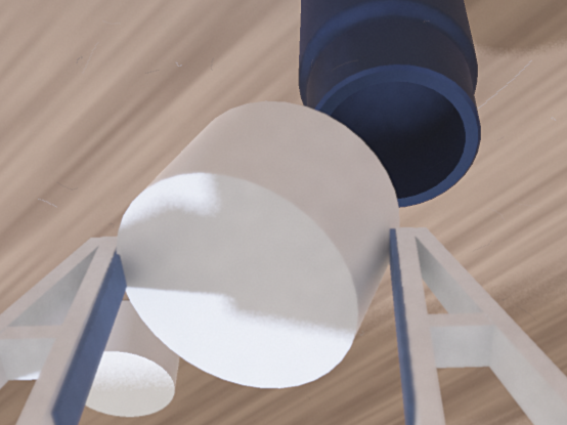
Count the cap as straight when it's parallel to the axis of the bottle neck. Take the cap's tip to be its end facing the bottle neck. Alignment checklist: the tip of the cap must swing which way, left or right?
left

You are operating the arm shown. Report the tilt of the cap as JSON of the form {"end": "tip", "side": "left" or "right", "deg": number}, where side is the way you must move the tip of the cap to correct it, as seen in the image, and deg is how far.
{"end": "tip", "side": "left", "deg": 18}

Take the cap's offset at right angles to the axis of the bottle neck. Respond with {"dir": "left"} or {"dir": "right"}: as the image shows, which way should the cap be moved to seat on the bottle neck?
{"dir": "right"}

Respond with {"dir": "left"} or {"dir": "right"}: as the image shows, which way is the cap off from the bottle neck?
{"dir": "left"}

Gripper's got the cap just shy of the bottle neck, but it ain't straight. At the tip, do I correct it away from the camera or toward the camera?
Toward

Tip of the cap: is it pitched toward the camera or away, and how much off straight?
Away, 10°

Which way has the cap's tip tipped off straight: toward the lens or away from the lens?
Away from the lens, by 10°.
